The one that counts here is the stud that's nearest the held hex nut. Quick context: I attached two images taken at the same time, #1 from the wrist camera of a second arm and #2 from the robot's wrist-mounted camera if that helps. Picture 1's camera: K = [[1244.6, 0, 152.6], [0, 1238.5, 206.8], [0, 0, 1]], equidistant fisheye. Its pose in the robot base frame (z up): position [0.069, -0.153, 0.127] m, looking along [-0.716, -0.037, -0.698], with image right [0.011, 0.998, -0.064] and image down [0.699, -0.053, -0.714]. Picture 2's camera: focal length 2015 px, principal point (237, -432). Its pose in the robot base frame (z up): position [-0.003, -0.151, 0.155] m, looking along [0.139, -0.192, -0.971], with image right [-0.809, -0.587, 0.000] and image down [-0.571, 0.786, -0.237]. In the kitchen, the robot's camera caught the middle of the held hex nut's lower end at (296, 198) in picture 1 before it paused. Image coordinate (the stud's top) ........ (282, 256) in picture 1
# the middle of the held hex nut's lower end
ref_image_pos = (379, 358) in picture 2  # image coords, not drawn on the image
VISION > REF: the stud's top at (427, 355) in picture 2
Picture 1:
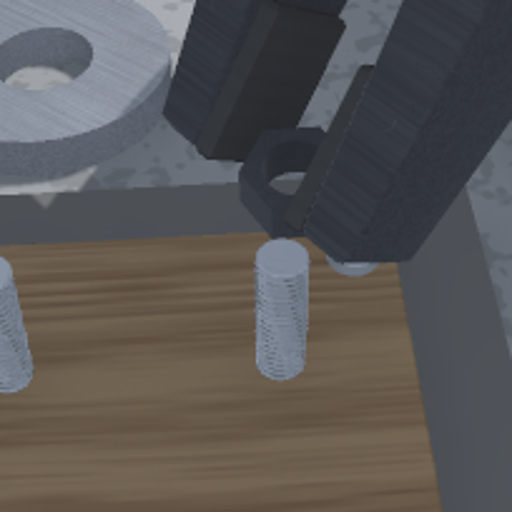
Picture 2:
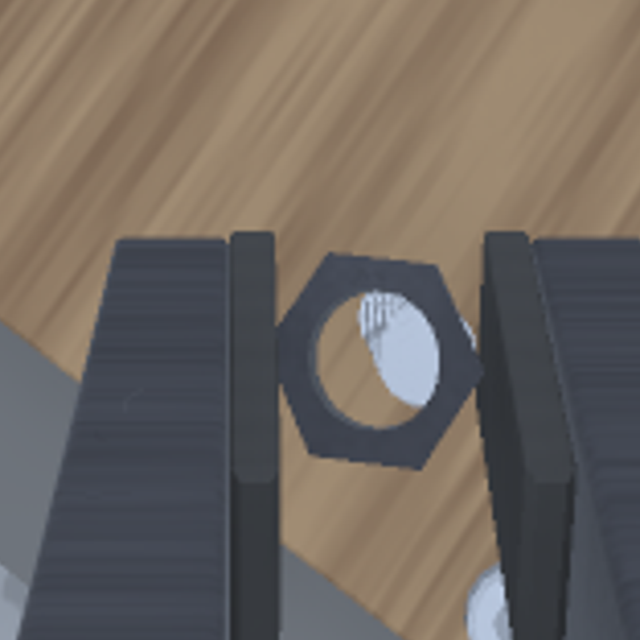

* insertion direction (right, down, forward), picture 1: [0.06, 0.71, 0.70]
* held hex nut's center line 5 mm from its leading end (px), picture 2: (373, 359)
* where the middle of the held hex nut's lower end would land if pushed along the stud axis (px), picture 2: (364, 328)
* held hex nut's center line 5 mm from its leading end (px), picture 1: (296, 168)
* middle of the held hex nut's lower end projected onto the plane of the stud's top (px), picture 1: (294, 282)
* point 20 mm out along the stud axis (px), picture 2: (465, 413)
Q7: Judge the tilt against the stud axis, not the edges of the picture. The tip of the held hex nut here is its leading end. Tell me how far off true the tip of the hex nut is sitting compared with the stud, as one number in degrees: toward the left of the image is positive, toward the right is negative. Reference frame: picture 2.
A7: -7°
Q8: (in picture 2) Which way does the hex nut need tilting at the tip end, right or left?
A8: Left
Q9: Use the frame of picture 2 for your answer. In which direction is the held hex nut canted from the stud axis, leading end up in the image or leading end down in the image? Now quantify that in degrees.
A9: down, 7 degrees
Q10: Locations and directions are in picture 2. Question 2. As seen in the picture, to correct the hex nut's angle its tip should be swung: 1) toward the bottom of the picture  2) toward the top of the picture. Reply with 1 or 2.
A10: 2
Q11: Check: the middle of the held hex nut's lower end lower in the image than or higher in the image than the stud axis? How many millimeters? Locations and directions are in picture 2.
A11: higher, 1.5 mm
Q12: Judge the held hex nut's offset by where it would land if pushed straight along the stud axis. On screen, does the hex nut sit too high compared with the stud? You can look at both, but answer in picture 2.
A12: Yes
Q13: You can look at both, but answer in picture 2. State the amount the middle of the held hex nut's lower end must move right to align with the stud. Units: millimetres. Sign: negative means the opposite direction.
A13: +3.7
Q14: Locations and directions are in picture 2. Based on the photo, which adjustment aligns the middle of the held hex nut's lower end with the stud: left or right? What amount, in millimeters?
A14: right, 3.7 mm
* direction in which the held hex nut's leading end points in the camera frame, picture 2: [0.12, 0.36, 0.93]
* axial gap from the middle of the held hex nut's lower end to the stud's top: 12.4 mm
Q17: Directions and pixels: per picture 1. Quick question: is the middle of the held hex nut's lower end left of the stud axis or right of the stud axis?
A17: right
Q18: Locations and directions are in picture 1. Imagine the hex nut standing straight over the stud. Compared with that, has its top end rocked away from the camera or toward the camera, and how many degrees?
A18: Toward the camera, 10 degrees.
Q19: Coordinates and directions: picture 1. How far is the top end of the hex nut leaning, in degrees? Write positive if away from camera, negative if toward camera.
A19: -10°
